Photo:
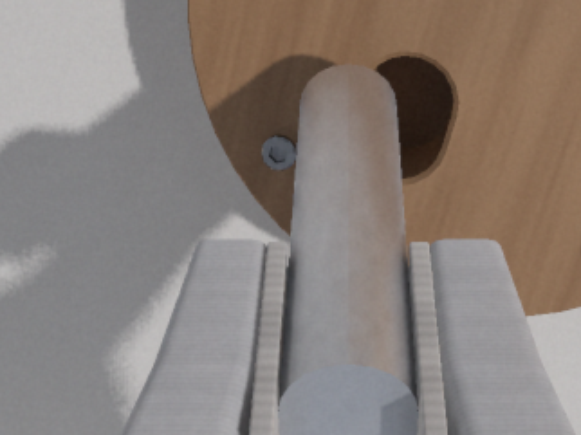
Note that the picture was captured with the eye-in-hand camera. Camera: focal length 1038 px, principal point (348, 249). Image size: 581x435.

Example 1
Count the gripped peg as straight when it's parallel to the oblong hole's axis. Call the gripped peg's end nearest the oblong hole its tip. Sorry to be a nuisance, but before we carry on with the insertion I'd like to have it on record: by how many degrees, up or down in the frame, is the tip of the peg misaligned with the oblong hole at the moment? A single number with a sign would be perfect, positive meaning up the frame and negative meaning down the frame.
+19°
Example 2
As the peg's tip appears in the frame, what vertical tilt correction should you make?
Tip tilted down
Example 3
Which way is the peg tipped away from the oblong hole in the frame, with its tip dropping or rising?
rising
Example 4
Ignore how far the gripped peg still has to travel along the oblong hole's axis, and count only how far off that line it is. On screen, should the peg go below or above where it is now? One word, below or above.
below
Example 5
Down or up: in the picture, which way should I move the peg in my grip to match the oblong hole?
down
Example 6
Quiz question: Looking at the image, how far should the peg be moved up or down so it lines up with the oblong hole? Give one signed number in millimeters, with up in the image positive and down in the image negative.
-1.4 mm
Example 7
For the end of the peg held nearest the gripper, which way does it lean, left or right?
right
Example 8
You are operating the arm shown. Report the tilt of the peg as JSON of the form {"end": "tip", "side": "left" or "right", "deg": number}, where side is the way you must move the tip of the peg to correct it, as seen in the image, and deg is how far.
{"end": "tip", "side": "right", "deg": 8}
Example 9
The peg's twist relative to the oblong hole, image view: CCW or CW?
CCW
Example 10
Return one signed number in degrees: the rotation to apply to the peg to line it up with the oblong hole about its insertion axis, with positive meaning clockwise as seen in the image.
14
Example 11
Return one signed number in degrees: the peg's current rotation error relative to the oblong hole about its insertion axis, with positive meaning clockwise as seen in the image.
-14
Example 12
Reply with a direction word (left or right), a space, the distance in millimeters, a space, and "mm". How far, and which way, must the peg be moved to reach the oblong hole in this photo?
right 6.5 mm
